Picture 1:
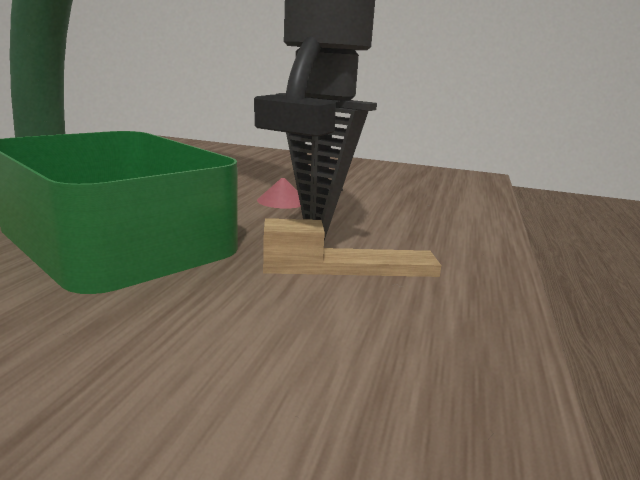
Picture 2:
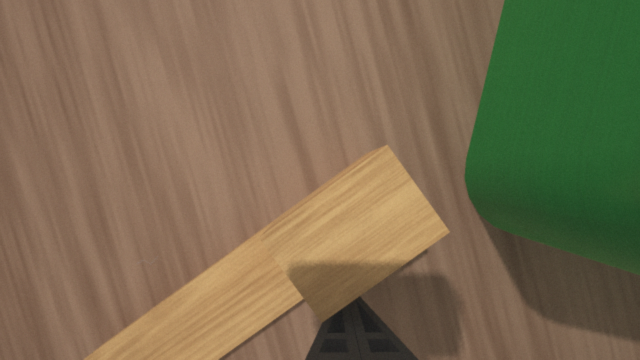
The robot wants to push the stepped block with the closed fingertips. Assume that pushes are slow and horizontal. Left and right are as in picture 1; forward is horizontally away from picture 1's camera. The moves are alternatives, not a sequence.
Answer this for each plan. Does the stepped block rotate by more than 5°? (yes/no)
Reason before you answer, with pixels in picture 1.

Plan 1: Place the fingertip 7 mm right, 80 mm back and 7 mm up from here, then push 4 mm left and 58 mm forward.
Center of mass: [325, 252]
Path: [324, 270] to [318, 243]
Looking along the push, its line passes 5 mm left of the center of mass.
Pushing on the left turns it clockwise.
Answer: yes

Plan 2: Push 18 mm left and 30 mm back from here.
Center of mass: [325, 252]
Path: [316, 241] to [295, 253]
Looking along the push, its line passes 23 mm right of the center of mass.
Pushing on the right turns it counterclockwise.
Answer: yes
